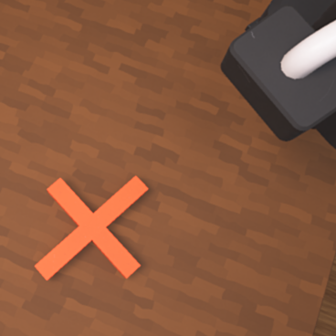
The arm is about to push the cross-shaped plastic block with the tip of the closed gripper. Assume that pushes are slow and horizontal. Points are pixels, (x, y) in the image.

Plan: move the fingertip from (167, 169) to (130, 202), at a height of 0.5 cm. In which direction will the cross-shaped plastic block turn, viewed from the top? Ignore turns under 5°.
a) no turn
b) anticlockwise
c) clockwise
a
